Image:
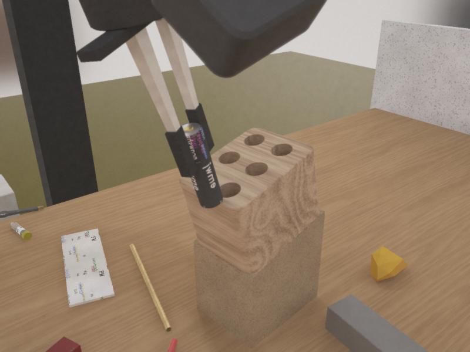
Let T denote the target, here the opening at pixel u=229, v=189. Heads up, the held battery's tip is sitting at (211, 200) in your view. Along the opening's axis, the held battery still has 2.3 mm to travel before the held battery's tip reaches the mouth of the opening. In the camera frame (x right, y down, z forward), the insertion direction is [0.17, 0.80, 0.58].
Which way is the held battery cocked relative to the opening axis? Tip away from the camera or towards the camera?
Away
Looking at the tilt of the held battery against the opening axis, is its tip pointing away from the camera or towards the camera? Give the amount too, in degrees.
2 degrees away
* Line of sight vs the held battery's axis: 51 degrees
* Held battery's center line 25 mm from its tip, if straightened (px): (204, 174)
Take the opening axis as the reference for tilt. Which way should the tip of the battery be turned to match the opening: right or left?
Left
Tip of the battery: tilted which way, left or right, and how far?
2° to the right
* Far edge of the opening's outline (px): (227, 183)
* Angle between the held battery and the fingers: 3 degrees
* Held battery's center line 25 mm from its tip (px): (203, 175)
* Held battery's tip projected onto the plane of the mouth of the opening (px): (212, 202)
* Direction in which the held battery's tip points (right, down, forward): [0.20, 0.77, 0.60]
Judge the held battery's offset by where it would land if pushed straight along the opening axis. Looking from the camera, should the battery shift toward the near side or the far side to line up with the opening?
Far side
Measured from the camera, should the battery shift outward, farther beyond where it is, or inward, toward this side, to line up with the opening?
Outward
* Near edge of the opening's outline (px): (231, 197)
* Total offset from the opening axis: 0.0185 m
